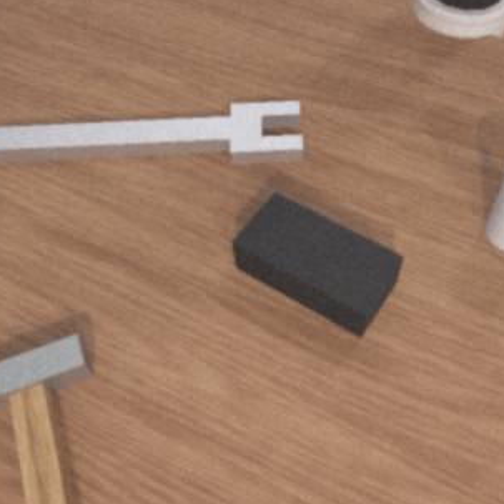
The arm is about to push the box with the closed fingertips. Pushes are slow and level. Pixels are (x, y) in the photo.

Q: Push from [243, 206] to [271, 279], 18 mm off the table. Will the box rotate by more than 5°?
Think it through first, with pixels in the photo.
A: In the photo, it goes mostly down.
The center of mass is at [316, 262].
The push's line passes left of the center of mass.
Pushing down, left of the center of mass, turns it counterclockwise.
Answer: Yes.
